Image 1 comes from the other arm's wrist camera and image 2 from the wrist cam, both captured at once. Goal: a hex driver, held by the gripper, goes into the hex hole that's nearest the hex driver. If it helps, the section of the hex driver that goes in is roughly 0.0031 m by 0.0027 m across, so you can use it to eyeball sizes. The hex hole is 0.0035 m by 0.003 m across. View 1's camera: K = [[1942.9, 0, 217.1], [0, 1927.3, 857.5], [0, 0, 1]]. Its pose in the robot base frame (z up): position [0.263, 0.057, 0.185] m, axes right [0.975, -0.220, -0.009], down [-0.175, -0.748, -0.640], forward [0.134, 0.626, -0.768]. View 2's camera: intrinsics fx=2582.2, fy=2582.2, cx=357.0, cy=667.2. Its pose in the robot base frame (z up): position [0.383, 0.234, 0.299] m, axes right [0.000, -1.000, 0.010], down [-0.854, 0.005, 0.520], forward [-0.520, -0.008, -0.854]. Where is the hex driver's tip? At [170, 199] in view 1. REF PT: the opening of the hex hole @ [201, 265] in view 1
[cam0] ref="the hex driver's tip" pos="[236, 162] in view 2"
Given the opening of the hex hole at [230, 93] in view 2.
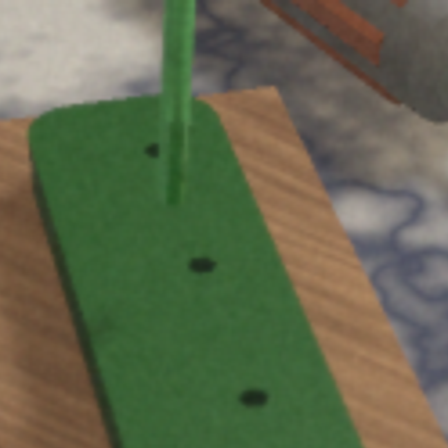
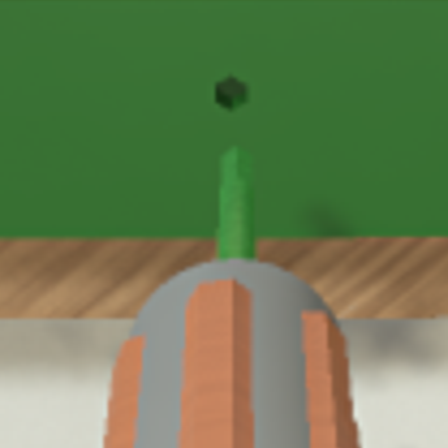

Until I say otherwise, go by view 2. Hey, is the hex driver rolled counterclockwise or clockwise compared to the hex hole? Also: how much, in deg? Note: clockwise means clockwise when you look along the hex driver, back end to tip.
Hard to tell from this view: probably between 11° clockwise and 19° counterclockwise. I'd look again from closer, or from another side.
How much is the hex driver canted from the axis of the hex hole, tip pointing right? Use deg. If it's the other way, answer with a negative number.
-1
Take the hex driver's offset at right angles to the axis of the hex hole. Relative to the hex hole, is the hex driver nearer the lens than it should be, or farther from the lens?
Farther
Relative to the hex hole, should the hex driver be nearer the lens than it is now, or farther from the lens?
Nearer
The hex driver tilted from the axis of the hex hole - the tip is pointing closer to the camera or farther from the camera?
Farther
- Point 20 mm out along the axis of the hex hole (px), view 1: [198, 97]
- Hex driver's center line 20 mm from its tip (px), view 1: [178, 22]
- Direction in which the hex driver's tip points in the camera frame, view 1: [-0.06, 0.63, 0.78]
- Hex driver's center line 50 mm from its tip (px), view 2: [236, 355]
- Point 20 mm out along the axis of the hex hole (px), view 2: [223, 168]
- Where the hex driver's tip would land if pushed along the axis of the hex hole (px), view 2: [239, 128]
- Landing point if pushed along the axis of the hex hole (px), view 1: [172, 273]
